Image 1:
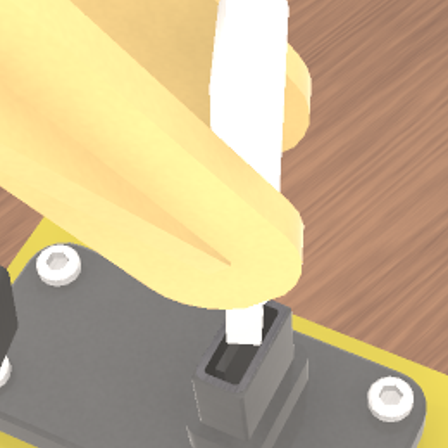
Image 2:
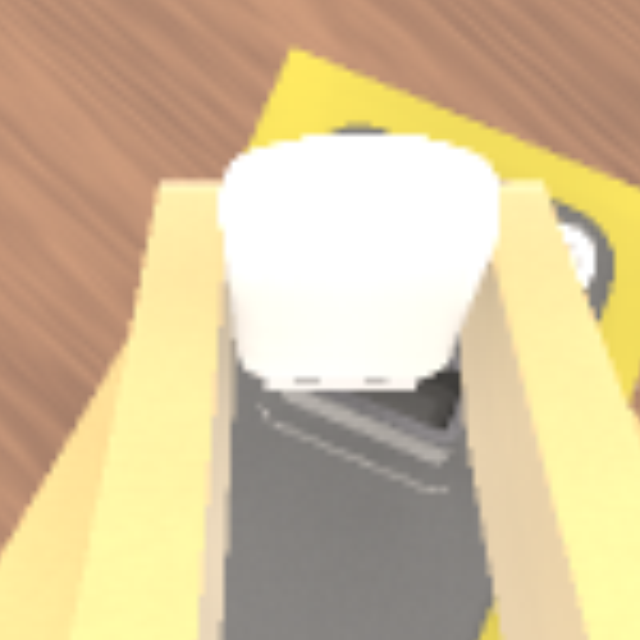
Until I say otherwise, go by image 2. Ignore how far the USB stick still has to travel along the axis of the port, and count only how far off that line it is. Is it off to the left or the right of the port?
left
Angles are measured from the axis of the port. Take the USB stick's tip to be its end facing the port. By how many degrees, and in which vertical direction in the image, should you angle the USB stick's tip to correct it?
4° up
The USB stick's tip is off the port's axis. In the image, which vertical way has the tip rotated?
Down
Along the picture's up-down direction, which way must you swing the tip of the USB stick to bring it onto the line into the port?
Upward
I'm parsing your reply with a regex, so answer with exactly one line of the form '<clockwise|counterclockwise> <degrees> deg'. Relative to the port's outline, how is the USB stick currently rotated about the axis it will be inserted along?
counterclockwise 23 deg
